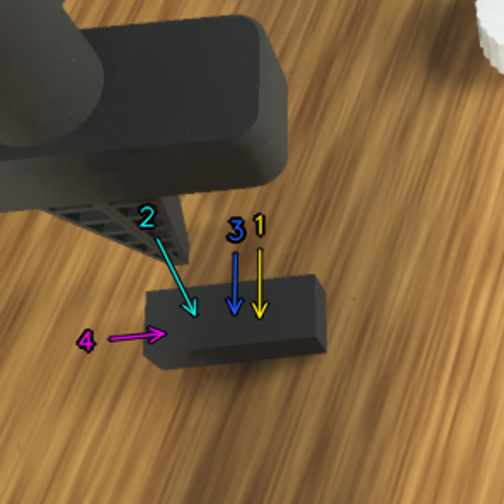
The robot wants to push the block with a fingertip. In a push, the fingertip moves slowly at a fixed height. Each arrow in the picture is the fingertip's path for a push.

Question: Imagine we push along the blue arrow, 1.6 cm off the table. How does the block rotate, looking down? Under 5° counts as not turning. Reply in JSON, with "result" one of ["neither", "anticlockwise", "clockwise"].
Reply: {"result": "neither"}
